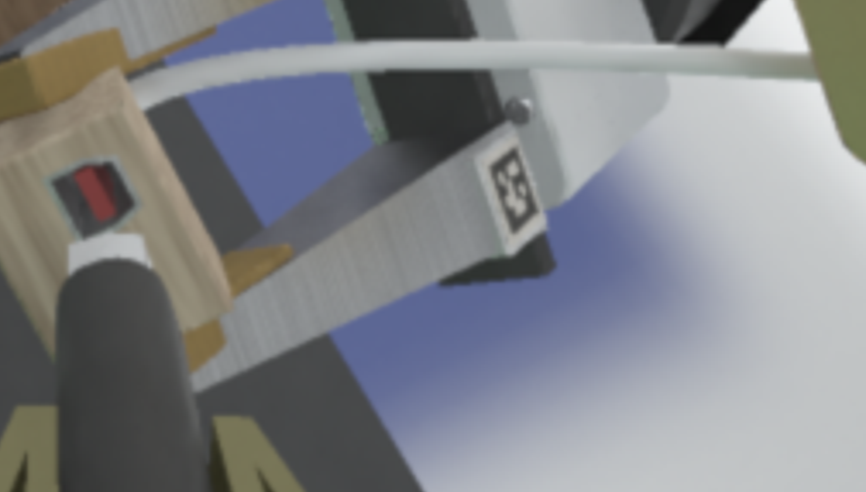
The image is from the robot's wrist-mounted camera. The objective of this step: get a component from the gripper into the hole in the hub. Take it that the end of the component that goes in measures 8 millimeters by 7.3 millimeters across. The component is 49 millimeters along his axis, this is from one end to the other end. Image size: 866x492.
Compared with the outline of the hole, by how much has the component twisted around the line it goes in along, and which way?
Clockwise, 9.4°.
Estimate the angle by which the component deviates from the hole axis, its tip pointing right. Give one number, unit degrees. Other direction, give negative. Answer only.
0.2
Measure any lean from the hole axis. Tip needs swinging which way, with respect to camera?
Away from the camera.
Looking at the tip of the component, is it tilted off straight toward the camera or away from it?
Toward
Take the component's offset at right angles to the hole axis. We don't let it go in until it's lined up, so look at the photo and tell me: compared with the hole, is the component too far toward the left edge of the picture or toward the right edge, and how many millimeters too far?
Toward the right edge, 1.4 mm
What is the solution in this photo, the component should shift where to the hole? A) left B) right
A
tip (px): (114, 268)
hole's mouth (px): (95, 197)
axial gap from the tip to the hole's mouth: 0.0205 m
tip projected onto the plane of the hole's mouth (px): (107, 196)
